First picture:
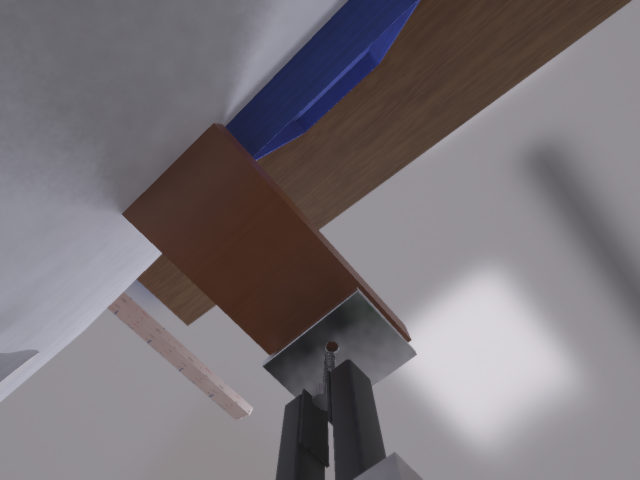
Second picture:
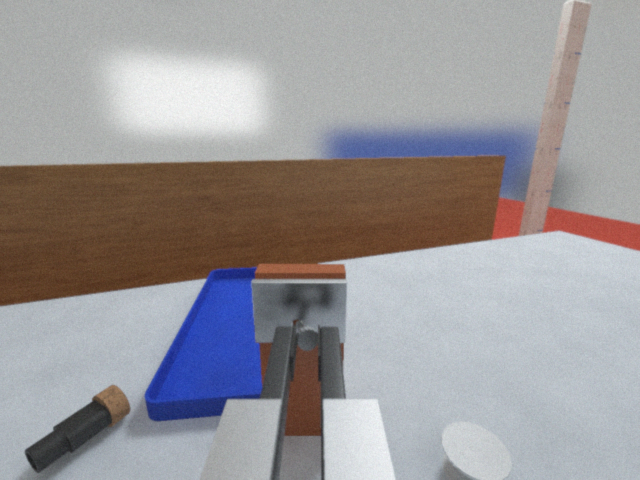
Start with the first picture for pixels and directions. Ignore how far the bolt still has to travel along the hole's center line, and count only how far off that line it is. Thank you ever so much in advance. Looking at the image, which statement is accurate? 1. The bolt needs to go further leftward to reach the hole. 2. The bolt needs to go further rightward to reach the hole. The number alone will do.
2
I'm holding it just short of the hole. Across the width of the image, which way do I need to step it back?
To the right.
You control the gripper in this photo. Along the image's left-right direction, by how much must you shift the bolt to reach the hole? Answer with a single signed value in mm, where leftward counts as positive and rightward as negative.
-1 mm
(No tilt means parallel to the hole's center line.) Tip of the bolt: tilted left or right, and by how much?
Right by 5°
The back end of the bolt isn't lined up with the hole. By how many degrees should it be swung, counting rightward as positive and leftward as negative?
+5°
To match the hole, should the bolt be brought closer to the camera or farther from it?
Closer
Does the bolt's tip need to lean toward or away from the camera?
It needs to lean away from the camera.
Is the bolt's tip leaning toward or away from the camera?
It's leaning toward the camera.
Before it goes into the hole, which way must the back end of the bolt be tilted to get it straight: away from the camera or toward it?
The back end must be tilted 17° toward the camera.
